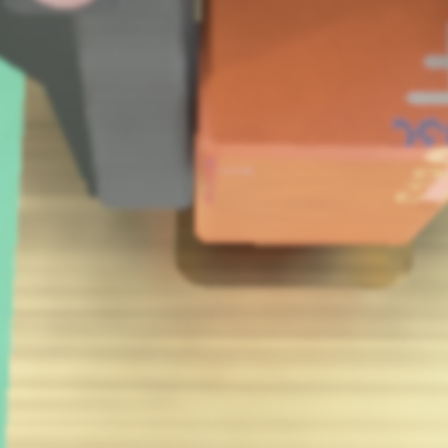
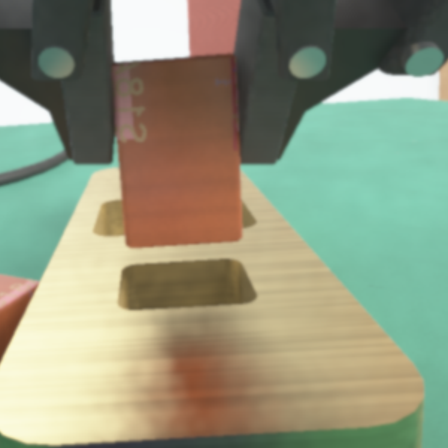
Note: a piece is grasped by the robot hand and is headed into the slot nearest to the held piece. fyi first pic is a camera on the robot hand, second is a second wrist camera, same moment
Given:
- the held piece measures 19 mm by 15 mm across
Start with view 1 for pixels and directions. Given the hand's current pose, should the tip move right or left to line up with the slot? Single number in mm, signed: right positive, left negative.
0

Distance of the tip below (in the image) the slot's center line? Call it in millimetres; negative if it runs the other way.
0

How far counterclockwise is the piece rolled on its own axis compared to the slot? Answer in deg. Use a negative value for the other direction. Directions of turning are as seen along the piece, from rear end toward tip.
0

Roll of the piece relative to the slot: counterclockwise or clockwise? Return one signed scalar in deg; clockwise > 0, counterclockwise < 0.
0

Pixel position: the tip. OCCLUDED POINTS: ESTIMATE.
[303, 161]

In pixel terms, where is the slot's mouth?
[293, 189]

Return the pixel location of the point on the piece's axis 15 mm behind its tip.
[322, 111]

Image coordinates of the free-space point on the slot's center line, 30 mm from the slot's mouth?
[328, 95]

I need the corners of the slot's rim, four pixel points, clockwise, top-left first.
[175, 93], [409, 97], [414, 289], [172, 286]

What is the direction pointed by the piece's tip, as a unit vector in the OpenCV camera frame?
[-0.07, 0.22, 0.97]

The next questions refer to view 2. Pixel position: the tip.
[181, 231]

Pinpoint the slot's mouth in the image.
[184, 281]

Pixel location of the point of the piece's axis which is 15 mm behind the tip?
[176, 146]

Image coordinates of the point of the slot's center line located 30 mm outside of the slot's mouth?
[175, 114]

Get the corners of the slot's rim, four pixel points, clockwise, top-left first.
[121, 264], [239, 257], [261, 303], [116, 311]

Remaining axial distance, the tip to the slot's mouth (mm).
10 mm

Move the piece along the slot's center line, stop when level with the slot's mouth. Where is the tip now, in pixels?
[184, 282]

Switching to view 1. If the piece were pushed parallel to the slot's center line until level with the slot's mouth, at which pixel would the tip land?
[294, 186]
